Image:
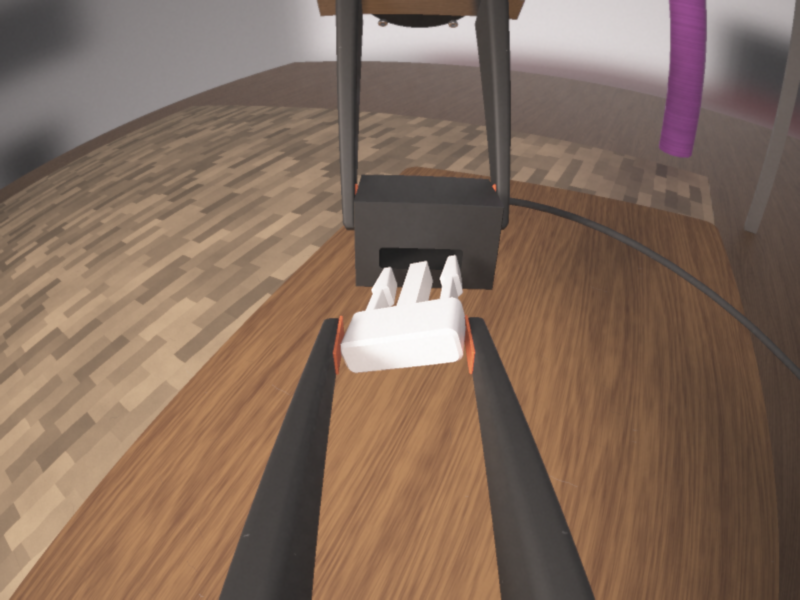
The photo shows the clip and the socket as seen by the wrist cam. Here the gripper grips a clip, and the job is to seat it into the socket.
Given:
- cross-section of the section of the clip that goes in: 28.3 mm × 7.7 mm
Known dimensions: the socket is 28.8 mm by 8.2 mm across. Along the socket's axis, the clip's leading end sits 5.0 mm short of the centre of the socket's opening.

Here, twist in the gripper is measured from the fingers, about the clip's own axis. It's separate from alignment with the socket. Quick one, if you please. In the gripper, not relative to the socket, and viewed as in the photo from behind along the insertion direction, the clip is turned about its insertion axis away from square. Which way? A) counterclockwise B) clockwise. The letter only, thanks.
A

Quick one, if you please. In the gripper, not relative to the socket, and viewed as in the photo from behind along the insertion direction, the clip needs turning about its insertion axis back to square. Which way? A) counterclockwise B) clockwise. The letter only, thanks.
B

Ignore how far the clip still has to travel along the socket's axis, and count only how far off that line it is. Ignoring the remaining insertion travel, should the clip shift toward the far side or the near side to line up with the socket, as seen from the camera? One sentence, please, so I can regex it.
It should shift toward the near side.

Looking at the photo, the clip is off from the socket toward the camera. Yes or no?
No

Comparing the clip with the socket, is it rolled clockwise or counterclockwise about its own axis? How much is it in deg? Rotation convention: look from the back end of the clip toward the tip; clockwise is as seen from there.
Counterclockwise, 18°

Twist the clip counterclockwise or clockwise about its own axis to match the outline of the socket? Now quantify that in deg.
Clockwise, 18°
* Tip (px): (421, 271)
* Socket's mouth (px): (420, 258)
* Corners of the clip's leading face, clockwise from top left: (383, 268), (456, 255), (461, 275), (390, 287)
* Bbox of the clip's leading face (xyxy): [383, 255, 461, 287]
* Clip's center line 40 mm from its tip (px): (401, 345)
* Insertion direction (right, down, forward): [-0.01, -0.55, 0.84]
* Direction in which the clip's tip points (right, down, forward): [0.16, -0.54, 0.83]
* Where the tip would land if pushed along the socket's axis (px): (421, 264)
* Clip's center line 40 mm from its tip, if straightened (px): (427, 346)
